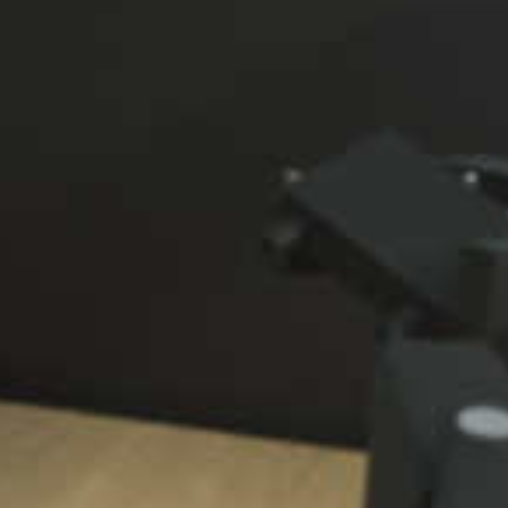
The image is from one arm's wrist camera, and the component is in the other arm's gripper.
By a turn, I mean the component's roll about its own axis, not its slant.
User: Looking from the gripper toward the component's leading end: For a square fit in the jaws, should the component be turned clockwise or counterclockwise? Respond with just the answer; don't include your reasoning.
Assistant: clockwise
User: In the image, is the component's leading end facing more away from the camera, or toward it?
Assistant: toward
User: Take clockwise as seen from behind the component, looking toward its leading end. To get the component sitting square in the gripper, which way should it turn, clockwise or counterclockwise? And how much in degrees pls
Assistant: 26° clockwise
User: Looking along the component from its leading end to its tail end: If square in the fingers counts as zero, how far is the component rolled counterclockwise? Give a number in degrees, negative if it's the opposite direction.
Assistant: -26
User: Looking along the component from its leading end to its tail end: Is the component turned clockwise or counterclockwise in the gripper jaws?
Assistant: clockwise
